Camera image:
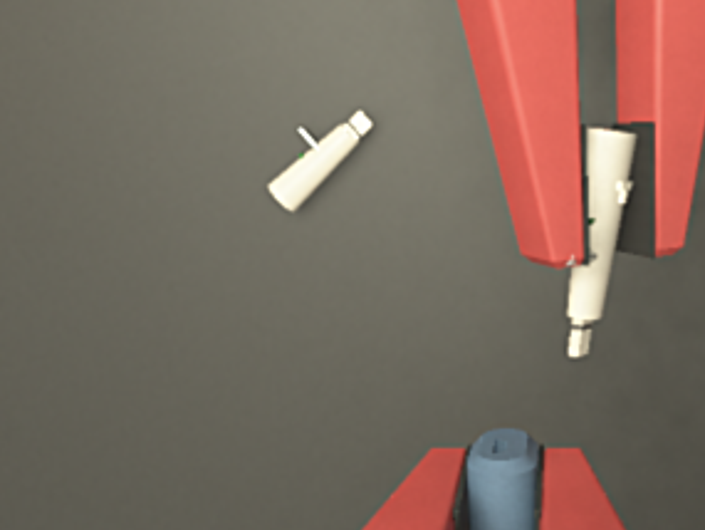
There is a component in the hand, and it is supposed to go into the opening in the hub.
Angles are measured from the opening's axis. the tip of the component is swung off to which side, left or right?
left
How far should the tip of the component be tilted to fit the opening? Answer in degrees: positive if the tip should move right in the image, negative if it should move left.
+7°
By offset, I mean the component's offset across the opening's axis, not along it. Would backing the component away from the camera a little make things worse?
Yes
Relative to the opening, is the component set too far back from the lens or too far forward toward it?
Too far back from the lens, 27.0 mm.
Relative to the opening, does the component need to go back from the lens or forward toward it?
Forward toward the lens, 27.0 mm.
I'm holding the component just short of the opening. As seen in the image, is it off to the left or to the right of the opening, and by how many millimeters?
To the right, 13.7 mm
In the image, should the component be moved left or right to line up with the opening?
Left
